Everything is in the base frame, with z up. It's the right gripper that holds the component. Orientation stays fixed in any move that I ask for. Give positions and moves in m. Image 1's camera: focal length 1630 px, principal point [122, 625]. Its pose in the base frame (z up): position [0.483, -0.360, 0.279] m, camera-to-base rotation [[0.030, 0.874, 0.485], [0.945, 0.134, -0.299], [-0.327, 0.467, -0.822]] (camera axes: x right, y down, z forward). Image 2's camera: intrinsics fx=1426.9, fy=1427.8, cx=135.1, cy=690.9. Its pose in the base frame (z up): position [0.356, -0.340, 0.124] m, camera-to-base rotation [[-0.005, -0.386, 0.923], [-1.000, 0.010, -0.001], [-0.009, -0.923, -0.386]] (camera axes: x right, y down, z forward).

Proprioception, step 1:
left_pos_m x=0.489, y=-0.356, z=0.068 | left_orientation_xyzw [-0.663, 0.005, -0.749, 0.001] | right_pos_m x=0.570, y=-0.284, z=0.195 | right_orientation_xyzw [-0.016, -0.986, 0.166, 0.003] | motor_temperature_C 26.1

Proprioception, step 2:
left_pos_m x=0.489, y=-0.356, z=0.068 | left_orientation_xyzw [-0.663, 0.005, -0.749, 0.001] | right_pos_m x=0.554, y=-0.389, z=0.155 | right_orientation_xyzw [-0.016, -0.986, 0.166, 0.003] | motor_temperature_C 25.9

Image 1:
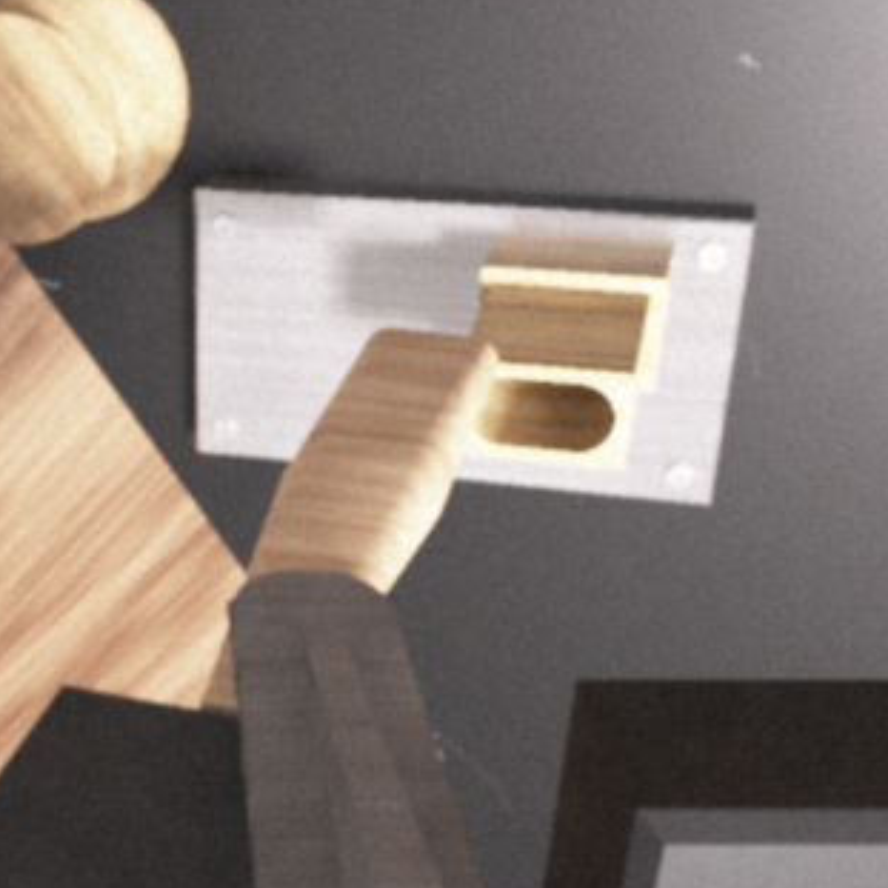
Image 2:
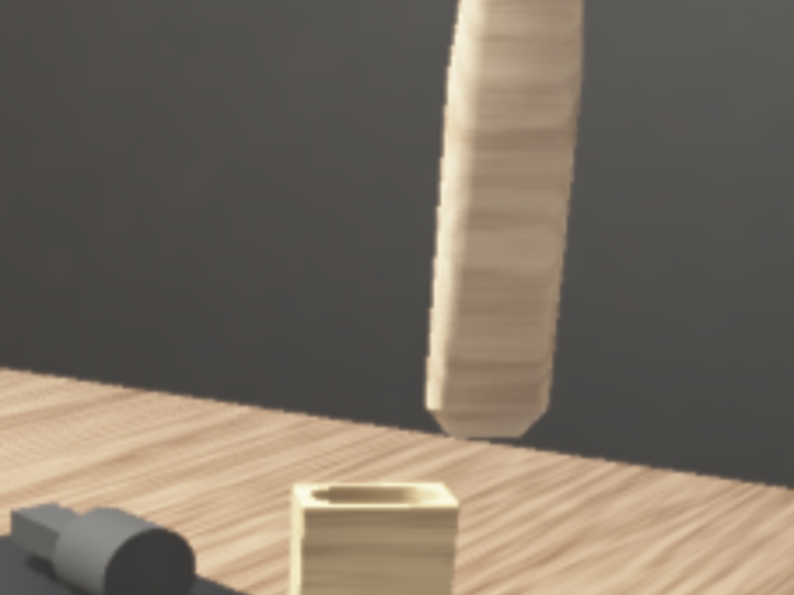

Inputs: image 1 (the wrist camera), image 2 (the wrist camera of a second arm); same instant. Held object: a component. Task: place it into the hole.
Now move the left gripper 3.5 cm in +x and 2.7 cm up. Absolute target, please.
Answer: x=0.524, y=-0.356, z=0.095

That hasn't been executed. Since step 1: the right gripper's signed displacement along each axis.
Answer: x=-0.016, y=-0.105, z=-0.040

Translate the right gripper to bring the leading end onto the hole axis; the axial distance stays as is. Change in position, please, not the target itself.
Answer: x=0.012, y=0.013, z=0.000
